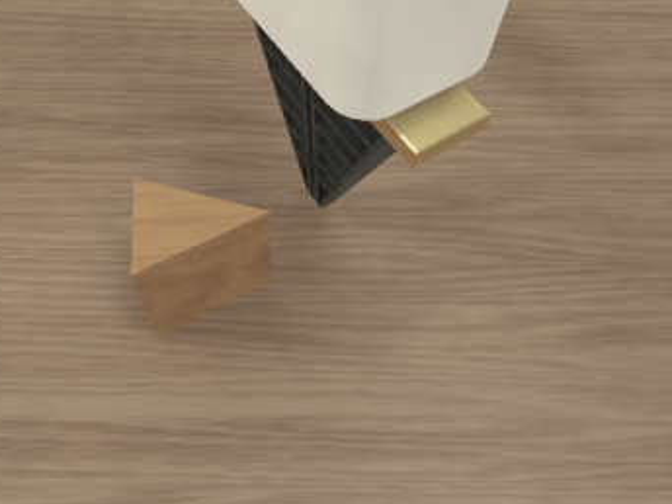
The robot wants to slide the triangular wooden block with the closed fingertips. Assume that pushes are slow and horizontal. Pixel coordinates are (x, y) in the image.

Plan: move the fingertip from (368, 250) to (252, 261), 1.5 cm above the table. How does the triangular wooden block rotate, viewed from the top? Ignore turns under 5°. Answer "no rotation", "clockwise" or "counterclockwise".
no rotation
